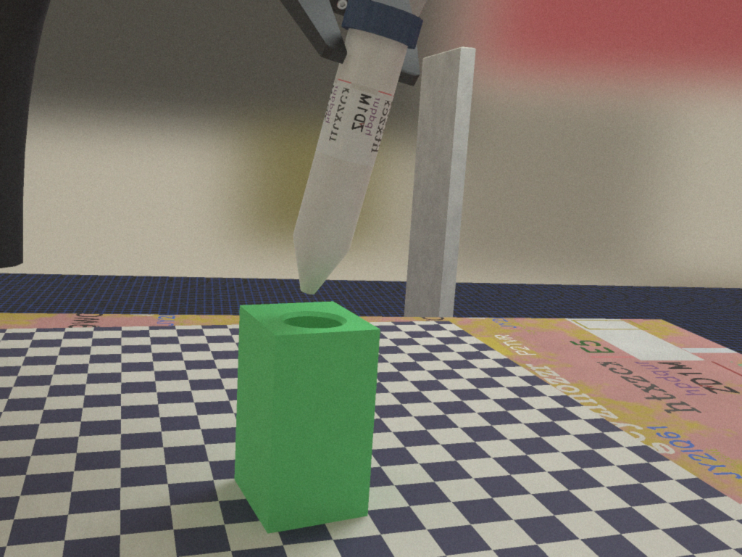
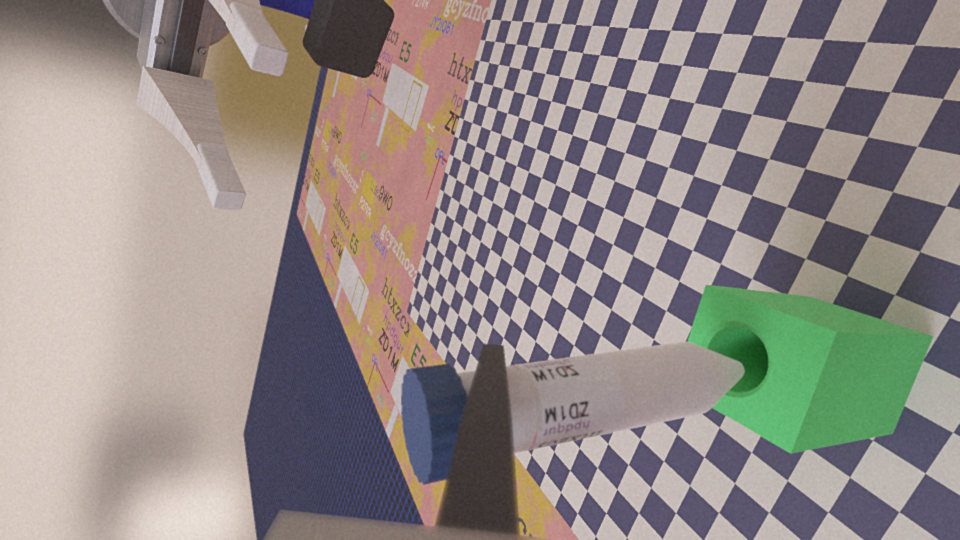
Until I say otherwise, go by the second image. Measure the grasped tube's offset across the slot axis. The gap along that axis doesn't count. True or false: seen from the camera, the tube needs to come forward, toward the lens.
False

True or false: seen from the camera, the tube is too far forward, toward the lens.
True

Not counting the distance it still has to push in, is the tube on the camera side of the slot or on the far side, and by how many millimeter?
On the camera side, 6 mm.

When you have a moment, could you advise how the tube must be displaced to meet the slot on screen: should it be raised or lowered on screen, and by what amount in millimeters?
Raised, 3 mm

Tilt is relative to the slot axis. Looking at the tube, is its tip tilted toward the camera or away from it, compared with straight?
toward

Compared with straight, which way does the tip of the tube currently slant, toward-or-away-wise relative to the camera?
Toward the camera

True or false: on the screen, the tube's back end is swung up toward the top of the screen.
False

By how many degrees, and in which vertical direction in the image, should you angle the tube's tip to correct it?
6° down
